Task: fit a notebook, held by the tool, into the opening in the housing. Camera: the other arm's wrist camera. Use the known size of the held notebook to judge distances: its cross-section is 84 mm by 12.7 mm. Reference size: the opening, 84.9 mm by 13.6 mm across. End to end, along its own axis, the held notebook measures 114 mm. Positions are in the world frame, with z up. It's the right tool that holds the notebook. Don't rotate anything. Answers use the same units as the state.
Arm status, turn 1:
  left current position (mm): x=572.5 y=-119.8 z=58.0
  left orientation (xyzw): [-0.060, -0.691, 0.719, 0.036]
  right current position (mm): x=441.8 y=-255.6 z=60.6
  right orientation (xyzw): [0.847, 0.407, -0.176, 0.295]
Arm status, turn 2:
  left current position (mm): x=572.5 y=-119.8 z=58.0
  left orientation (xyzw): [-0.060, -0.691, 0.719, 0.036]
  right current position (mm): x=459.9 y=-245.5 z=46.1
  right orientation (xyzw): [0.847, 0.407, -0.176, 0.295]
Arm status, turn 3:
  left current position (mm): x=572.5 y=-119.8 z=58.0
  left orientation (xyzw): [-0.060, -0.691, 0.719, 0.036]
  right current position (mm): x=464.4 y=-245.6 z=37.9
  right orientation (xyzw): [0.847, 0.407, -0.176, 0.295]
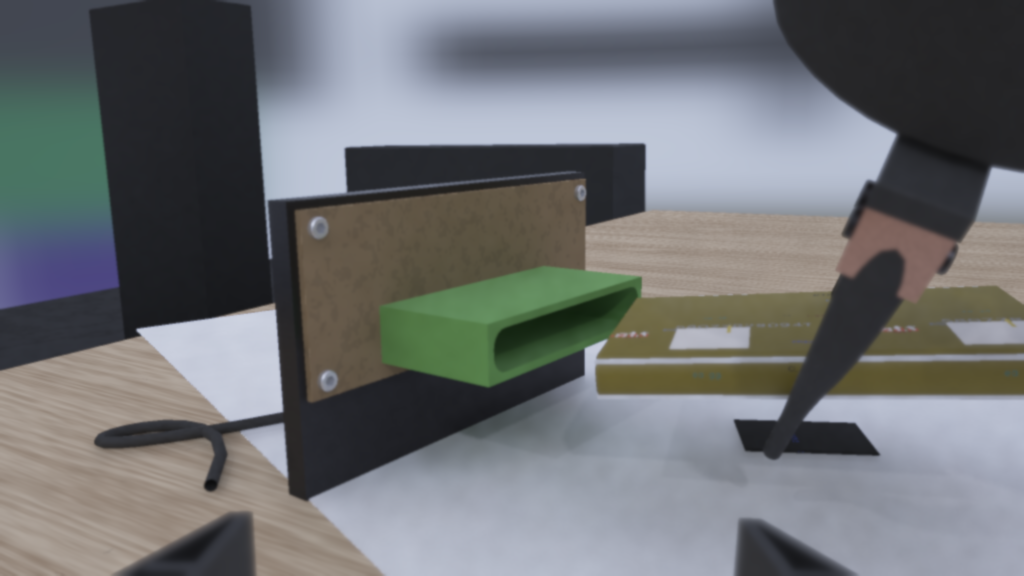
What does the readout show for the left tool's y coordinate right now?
-119.8 mm
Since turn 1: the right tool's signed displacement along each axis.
x=22.6 y=10.0 z=-22.7
